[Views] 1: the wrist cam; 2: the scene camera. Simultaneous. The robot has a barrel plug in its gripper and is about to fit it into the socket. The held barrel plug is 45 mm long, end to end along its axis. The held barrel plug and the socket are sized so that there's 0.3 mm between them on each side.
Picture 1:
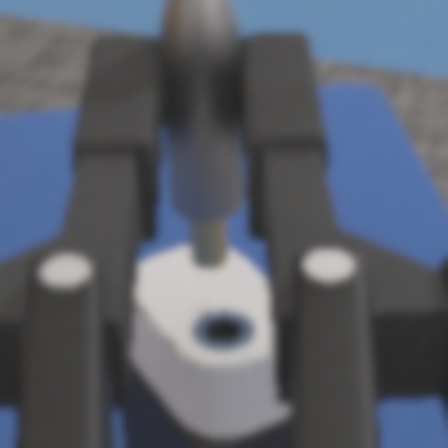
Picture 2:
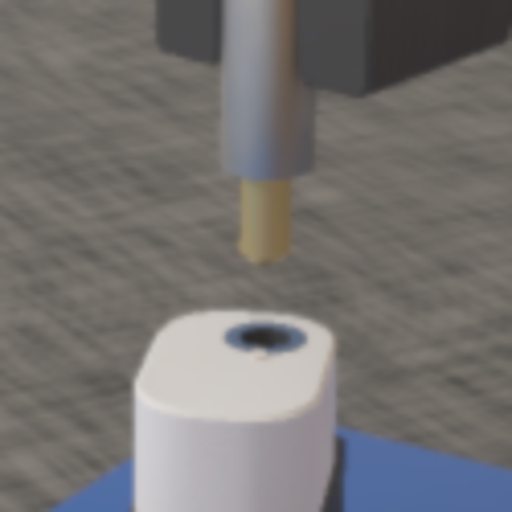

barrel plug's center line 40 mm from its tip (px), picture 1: [198, 13]
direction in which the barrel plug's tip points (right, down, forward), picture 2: [0.03, 0.94, 0.33]
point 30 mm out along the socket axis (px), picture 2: [269, 86]
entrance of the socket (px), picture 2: [265, 338]
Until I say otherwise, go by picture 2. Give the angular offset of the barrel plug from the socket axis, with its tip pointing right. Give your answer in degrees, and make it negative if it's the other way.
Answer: 0
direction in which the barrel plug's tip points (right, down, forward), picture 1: [0.03, 0.88, 0.46]
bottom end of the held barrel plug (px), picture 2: [265, 258]
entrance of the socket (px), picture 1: [223, 330]
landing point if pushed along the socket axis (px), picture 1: [211, 319]
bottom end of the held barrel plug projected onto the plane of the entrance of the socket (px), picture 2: [263, 348]
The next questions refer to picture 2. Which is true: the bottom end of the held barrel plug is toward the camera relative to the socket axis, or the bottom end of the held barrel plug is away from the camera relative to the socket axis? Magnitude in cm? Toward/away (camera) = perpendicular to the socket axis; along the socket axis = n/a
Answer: toward, 0.32 cm
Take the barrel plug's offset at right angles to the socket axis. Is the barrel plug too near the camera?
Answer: Yes
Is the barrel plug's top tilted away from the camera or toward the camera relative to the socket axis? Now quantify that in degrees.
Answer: 0°
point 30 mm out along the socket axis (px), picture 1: [218, 161]
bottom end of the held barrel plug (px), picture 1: [209, 262]
